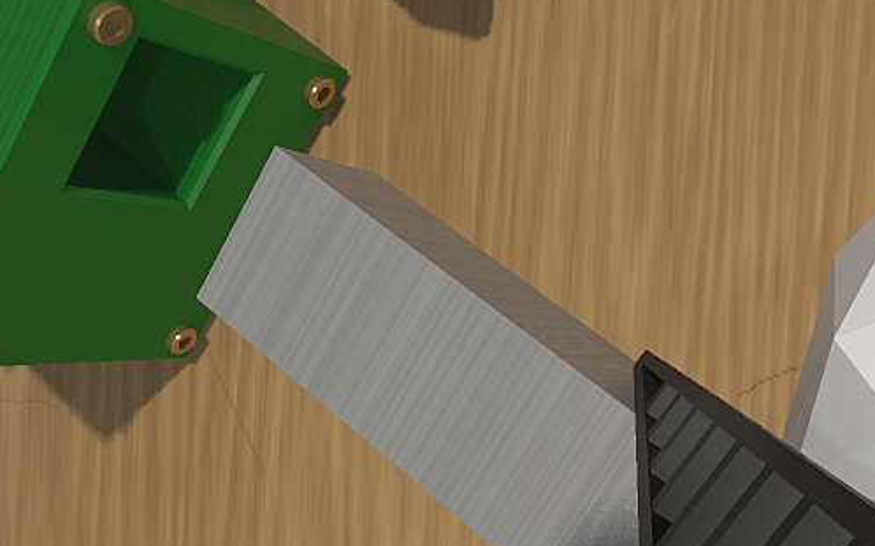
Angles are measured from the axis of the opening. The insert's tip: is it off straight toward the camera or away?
Away, by 2.2°.
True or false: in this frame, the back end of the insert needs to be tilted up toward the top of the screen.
False
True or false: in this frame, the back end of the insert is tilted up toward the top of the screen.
True
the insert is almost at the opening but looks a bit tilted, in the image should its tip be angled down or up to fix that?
its tip should be angled up.
